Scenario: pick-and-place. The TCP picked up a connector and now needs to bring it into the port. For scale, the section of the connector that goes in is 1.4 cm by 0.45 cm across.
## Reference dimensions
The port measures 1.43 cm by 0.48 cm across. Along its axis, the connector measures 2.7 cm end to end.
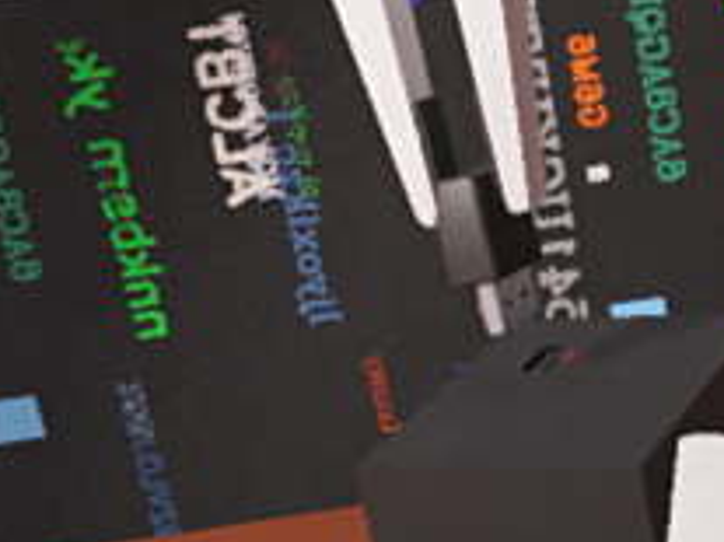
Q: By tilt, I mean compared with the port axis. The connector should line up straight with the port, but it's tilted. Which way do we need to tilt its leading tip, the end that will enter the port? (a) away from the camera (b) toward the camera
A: a

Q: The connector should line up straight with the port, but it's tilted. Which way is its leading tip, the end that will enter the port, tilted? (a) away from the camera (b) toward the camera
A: b

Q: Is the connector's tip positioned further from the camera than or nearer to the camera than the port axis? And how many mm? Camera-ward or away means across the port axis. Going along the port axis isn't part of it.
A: Nearer, 9.7 mm

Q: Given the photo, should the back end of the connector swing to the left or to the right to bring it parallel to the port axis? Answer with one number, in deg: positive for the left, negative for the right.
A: -3
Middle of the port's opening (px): (542, 358)
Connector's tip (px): (511, 324)
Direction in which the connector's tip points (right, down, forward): [0.22, 0.94, 0.26]
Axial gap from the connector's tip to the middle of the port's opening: 10.4 mm
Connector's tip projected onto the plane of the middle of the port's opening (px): (521, 380)
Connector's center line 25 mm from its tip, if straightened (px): (485, 182)
